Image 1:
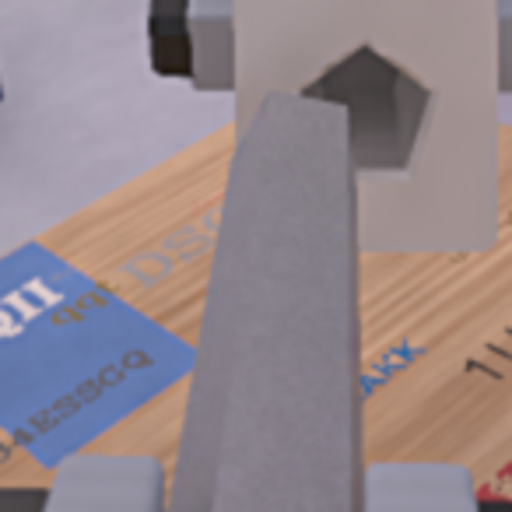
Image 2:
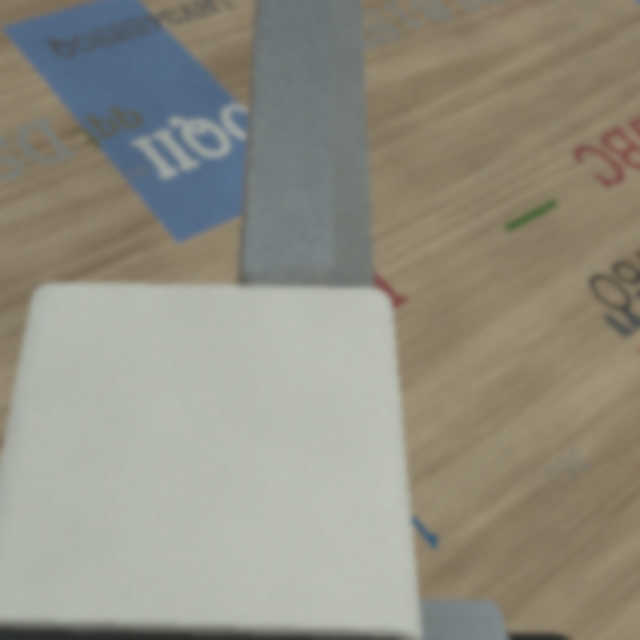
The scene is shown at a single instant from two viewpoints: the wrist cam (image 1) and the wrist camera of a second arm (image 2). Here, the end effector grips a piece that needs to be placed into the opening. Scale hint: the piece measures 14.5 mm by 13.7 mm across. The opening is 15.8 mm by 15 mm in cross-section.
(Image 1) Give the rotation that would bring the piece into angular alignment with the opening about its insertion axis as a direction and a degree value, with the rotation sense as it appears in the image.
clockwise 25 deg
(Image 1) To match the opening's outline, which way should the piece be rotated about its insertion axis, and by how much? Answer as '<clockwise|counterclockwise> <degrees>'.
clockwise 25
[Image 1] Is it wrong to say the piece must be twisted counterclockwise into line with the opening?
Yes
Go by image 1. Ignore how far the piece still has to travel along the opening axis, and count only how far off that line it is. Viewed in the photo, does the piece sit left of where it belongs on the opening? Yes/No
Yes
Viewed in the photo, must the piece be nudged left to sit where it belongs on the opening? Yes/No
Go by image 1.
No
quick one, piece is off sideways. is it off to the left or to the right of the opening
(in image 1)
to the left
